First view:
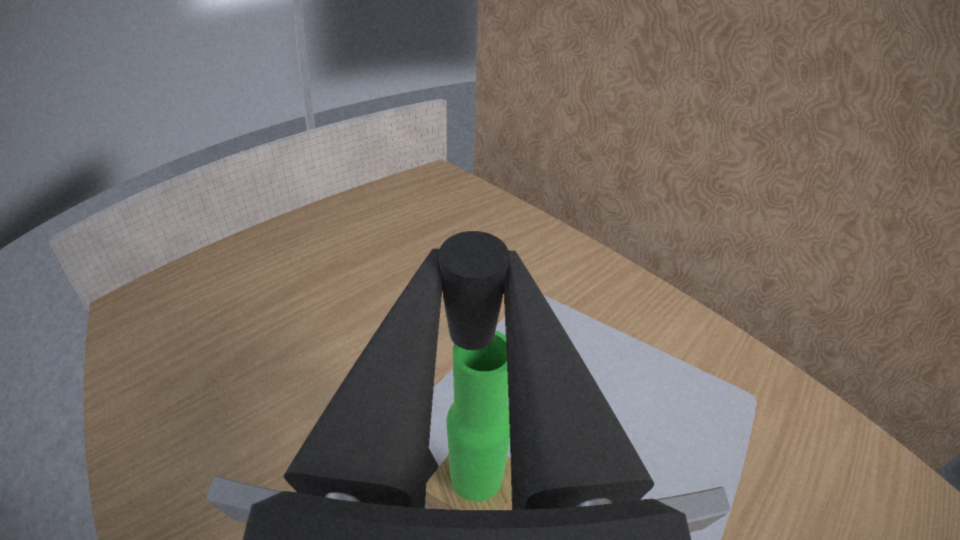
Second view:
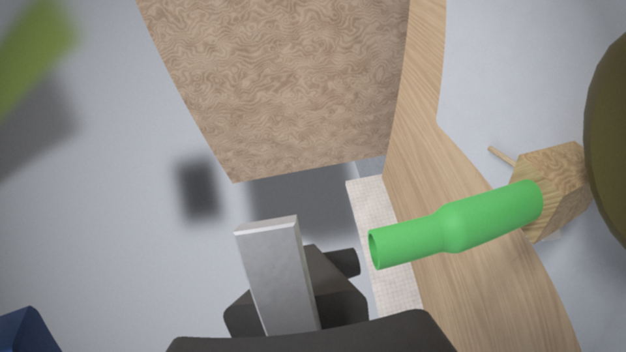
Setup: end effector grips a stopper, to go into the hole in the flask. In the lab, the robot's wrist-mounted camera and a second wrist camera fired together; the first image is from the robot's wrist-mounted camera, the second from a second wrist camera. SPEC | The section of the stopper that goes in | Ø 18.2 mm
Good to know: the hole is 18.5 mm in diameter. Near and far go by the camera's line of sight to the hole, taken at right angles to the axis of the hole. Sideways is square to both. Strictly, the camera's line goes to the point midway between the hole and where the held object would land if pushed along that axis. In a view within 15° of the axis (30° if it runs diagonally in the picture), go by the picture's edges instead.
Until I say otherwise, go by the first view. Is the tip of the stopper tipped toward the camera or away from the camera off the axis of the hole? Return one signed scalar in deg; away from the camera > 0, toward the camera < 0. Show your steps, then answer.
Tip at (472, 331)
30 mm back along its center line: (473, 268)
If it were straight, that would be at (473, 261)
The difference has a component of 6.9 px toward the camera
At about 2.12 px/mm, that's 6.9 / 2.12 = 3.3 mm
Its rear end leans asin(3.3 / 30) = 6° that way, so its tip points away from the camera
So: 6
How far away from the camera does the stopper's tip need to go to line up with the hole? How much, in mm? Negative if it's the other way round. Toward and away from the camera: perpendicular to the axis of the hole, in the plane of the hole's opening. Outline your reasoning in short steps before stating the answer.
The first view: tip at (472, 331), hole at (483, 351)
The second view: tip at (356, 261), hole at (373, 250)
Let g be the gap along the axis, d the offset away from the first view's camera, and s the offset to the right in the first view
s ≈ -4.4 mm
In the first view it looks 6.4 mm out along the axis: 0.64 g + 0.76 d + 0.02 s = 6.4
In the second view it looks 10.1 mm out along the axis: 0.98 g + 0.17 d - 0.09 s = 10.1
Solving: g = 9.9 mm, d = 0.2 mm
So: -0.2
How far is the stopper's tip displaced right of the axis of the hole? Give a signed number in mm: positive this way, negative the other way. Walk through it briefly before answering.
Tip at (472, 331), hole at (483, 351)
Gap along the axis ≈ 9.9 mm
Pushed straight in, it lands at (471, 350)
Its miss has a component of 12.2 px left
Scale that way ≈ 2.8 px/mm
Offset = 12.2 / 2.8 = 4.4 mm
So: -4.4
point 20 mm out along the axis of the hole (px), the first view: (486, 311)
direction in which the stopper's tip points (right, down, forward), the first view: [-0.03, 0.71, 0.70]
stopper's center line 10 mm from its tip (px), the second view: (337, 265)
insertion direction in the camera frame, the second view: [0.98, -0.18, 0.00]
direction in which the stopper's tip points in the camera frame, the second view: [0.98, -0.19, 0.11]
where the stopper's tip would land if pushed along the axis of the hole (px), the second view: (373, 257)
